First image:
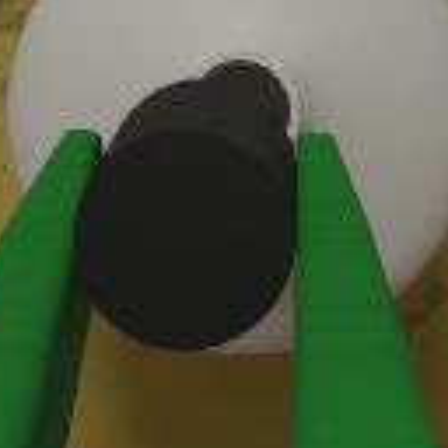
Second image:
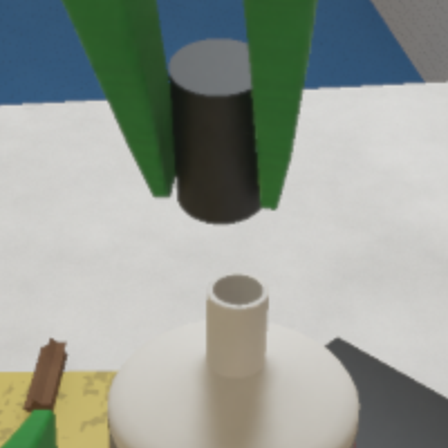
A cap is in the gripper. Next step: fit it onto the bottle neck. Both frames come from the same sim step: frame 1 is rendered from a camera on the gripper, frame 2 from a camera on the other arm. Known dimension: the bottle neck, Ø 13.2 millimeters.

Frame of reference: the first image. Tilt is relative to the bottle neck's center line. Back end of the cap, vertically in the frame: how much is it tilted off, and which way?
9°, down
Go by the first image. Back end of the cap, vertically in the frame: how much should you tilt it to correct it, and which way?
9°, up
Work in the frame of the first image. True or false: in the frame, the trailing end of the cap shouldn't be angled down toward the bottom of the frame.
True
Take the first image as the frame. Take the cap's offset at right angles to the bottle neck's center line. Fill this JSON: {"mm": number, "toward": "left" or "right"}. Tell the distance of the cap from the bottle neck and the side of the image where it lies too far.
{"mm": 3.0, "toward": "left"}
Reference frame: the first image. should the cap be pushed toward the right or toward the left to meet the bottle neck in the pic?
toward the right
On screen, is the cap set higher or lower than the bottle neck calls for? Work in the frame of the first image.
lower
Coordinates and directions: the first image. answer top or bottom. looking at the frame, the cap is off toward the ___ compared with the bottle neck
bottom
